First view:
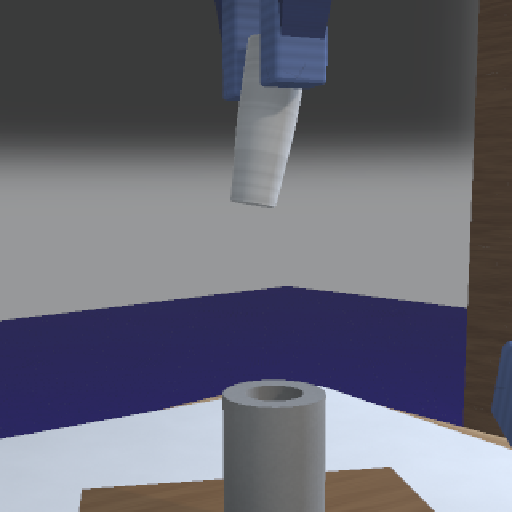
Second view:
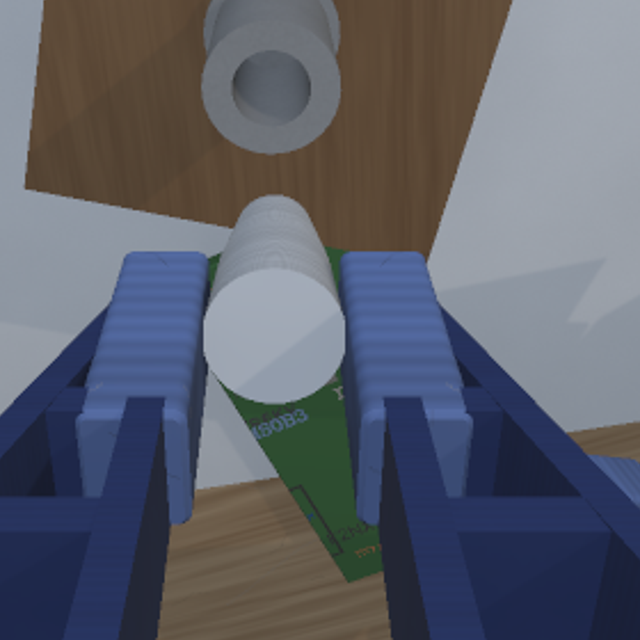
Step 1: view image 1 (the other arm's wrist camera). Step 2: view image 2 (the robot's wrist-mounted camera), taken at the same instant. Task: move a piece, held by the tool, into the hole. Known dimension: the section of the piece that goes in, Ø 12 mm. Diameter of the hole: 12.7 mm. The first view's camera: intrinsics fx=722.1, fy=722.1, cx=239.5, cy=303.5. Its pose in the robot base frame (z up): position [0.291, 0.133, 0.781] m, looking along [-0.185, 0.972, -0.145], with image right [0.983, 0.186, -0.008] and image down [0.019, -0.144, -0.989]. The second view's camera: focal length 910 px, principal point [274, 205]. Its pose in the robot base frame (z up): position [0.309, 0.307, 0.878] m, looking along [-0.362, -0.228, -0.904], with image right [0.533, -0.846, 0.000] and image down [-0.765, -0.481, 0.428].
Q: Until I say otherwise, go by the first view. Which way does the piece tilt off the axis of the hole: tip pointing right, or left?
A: left
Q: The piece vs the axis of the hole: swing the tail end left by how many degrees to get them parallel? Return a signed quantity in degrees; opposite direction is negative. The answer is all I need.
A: 10
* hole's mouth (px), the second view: [271, 89]
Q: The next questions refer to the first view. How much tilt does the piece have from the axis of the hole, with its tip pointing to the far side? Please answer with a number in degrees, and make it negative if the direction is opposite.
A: -4
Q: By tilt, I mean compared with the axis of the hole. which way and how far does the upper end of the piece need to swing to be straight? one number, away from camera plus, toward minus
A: -4°
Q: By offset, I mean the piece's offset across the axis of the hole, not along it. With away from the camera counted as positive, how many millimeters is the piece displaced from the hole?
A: -2.4 mm
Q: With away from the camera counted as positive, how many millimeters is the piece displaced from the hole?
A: -2.4 mm
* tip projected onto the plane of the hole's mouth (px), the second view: [274, 118]
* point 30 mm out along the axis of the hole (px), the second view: [270, 161]
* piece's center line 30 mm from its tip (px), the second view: [274, 326]
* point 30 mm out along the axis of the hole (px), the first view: [274, 254]
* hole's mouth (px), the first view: [274, 392]
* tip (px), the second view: [274, 232]
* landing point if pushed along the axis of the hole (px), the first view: [253, 395]
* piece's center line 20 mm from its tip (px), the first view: [269, 106]
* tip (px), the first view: [252, 204]
